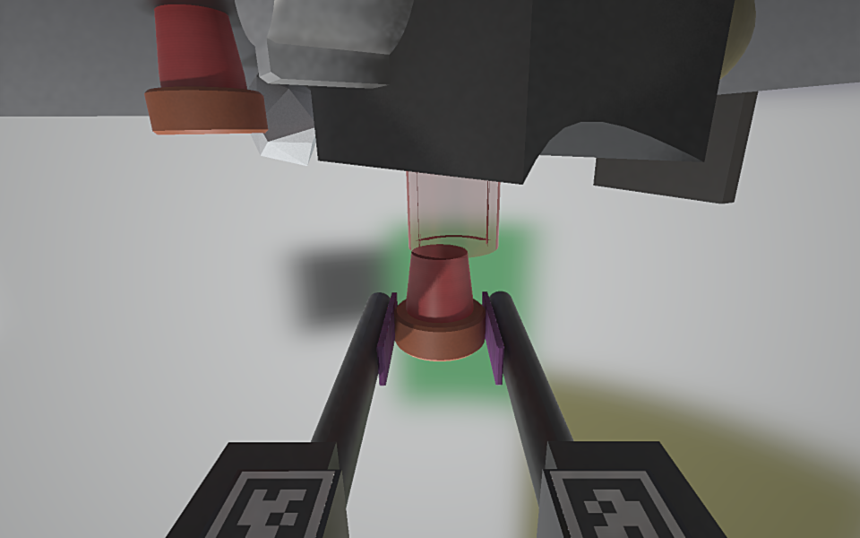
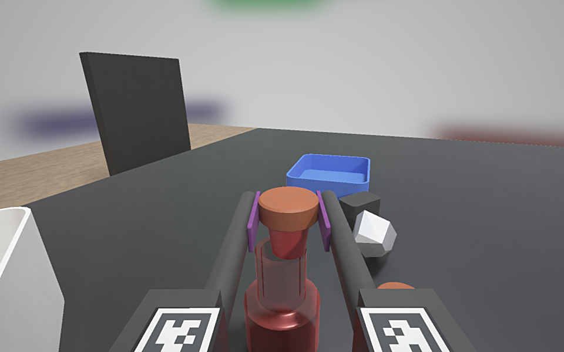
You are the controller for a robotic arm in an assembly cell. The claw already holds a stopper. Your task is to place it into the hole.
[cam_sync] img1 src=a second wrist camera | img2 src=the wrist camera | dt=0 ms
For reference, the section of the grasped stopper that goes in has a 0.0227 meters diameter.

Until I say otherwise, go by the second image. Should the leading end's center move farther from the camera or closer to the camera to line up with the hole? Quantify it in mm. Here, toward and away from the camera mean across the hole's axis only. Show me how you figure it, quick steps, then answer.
The second image: leading end at [288, 249], hole at [280, 248]
The first image: leading end at [439, 251], hole at [453, 245]
Let g be the gap along the axis, d the offset away from the second image's camera, and s the offset to the right in the second image
s ≈ 4.6 mm
In the second image it looks -0.5 mm out along the axis: 0.82 g + 0.57 d - 0.01 s = -0.5
In the first image it looks 1.9 mm out along the axis: 0.96 g - 0.26 d = 1.9
Solving: g = 1.3 mm, d = -2.6 mm
Answer: 2.6 mm farther
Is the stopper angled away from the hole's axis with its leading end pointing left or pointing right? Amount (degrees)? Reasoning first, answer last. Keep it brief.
Leading end at [288, 249]
30 mm back along its center line: [288, 201]
If it were straight, that would be at [288, 201]
The difference has a component of 0.3 px right
At about 1.9 px/mm, that's 0.3 / 1.9 = 0.2 mm
Its rear end leans asin(0.2 / 30) = 0° that way
Answer: 0°
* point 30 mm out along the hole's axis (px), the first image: [453, 326]
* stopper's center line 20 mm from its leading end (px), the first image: [439, 307]
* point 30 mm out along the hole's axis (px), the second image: [279, 201]
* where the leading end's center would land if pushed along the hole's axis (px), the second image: [288, 251]
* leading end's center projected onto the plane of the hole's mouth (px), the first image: [439, 247]
